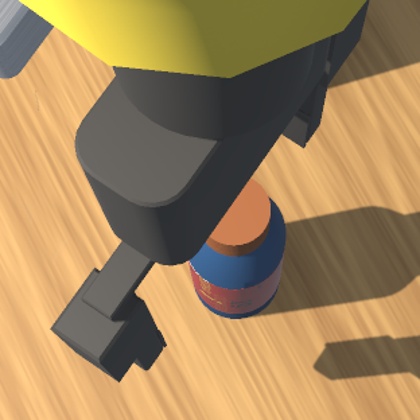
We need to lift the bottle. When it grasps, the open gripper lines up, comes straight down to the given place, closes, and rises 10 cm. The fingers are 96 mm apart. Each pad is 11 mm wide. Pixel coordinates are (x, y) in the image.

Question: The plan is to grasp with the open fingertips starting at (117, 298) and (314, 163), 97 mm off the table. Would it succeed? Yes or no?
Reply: Yes
